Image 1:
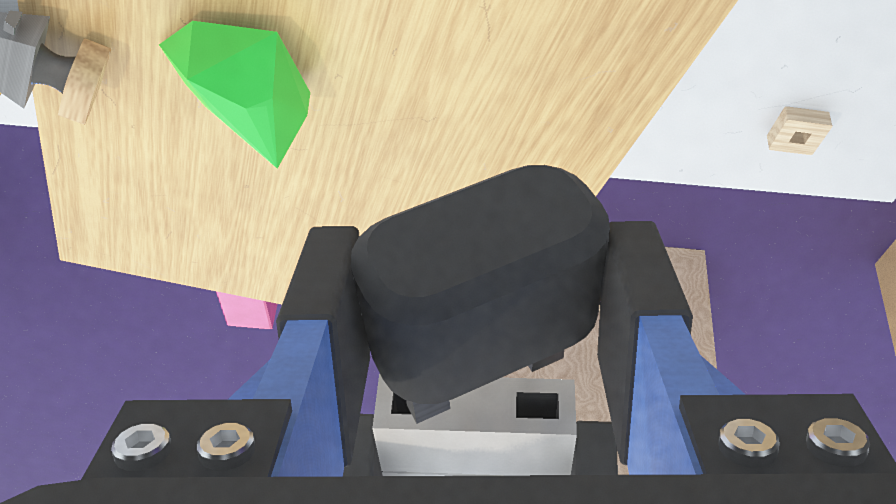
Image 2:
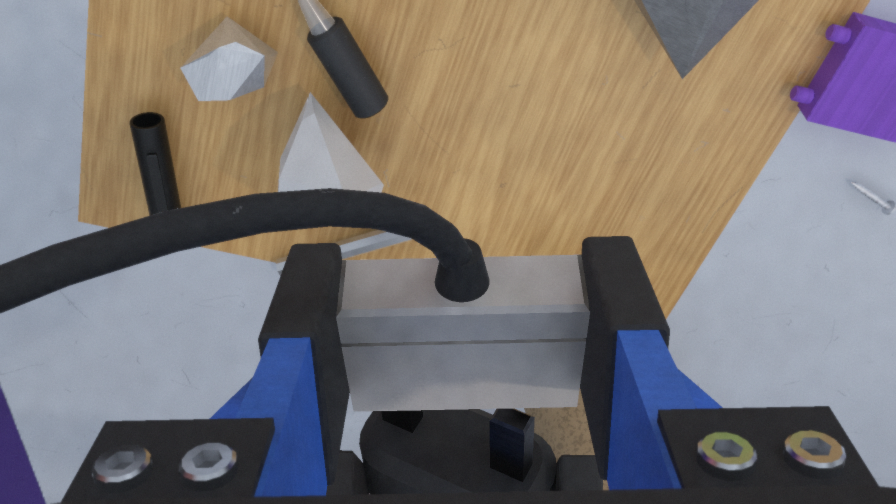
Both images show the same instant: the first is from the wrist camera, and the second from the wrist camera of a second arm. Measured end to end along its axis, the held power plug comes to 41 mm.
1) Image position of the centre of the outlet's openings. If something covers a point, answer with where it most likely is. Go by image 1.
x=475, y=403
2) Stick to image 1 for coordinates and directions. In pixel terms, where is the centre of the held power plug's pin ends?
x=486, y=382
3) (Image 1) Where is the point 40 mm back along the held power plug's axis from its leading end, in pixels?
x=480, y=233
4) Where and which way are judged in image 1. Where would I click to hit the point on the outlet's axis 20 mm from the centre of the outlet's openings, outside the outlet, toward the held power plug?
x=473, y=339
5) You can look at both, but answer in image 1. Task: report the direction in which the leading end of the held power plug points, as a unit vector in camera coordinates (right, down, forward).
[0.05, 0.63, 0.78]
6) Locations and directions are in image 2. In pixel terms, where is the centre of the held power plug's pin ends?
x=452, y=392
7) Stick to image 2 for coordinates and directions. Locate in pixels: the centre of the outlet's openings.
x=464, y=380
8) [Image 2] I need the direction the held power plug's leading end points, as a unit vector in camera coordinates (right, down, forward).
[-0.04, -0.70, -0.71]
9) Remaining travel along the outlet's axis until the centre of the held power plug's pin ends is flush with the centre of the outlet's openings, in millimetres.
5.0 mm
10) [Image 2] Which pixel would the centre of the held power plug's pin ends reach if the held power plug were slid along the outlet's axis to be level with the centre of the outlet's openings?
x=451, y=374
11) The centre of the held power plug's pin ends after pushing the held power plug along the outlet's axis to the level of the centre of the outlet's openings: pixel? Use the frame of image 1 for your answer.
x=486, y=397
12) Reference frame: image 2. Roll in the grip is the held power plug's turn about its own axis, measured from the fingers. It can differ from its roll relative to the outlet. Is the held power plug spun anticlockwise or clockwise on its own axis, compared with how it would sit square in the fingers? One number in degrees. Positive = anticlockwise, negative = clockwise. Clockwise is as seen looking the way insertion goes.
26
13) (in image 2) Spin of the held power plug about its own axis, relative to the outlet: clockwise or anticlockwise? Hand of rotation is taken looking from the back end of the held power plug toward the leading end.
anticlockwise
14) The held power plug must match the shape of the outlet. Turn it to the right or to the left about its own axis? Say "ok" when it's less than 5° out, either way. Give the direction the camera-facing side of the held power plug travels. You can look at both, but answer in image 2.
right
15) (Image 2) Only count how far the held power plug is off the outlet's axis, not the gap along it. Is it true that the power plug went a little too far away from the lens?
Yes
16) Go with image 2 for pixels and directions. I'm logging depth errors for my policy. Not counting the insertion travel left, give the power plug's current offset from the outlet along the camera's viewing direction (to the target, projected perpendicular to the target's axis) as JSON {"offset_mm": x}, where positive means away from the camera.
{"offset_mm": 1.3}
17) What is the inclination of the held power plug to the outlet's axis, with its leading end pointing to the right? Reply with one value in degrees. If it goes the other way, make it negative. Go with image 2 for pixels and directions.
-1
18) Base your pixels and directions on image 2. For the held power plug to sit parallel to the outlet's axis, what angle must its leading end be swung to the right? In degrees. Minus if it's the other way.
1
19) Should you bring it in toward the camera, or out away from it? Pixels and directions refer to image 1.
In toward the camera
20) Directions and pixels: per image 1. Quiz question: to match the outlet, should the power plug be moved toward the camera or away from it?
Toward it
